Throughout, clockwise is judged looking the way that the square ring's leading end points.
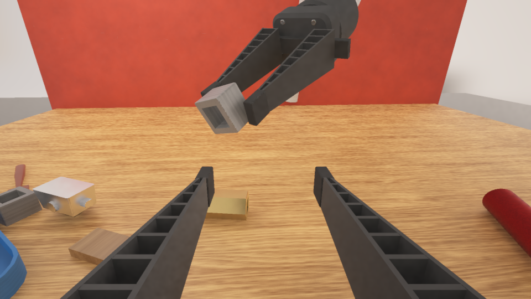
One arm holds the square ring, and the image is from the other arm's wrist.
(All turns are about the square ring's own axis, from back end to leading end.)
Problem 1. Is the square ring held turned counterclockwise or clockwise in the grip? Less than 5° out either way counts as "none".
Clockwise
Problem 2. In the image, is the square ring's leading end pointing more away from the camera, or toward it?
Toward
